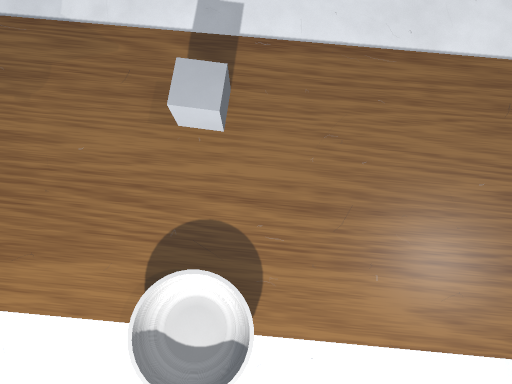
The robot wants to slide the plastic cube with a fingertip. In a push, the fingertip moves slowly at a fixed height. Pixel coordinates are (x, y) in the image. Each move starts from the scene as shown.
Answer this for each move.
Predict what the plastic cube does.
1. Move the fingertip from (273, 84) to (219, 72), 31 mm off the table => It slides, and turns counterclockwise by about 20° (seen from above).
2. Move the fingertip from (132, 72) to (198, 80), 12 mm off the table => It slides, and turns clockwise by about 30° (seen from above).
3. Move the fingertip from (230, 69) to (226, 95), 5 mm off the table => It slides, and turns clockwise by about 25° (seen from above).
